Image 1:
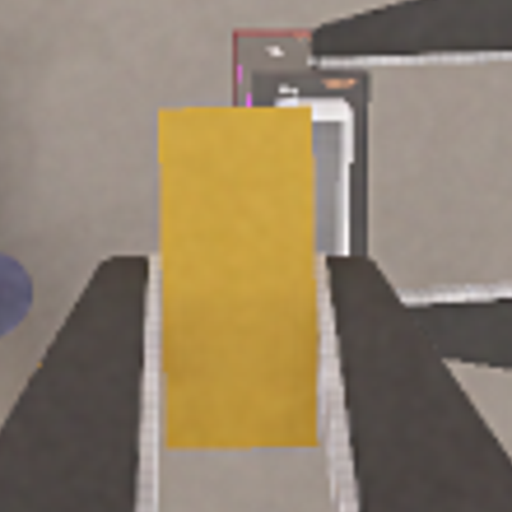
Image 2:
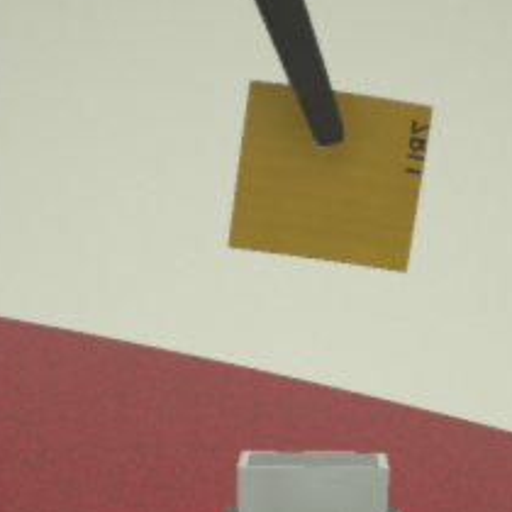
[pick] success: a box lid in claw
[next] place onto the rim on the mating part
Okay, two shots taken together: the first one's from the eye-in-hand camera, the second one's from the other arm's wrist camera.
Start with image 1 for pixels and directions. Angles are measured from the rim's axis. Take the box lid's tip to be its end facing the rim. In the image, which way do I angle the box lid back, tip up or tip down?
Tip up
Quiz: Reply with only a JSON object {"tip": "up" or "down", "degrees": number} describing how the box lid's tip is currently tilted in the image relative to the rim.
{"tip": "down", "degrees": 8}
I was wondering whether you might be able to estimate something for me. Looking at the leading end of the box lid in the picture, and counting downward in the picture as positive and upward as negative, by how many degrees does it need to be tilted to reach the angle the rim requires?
-8°
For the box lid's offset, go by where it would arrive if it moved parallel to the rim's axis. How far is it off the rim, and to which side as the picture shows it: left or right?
10 mm to the left
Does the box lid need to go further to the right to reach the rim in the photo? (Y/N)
Y
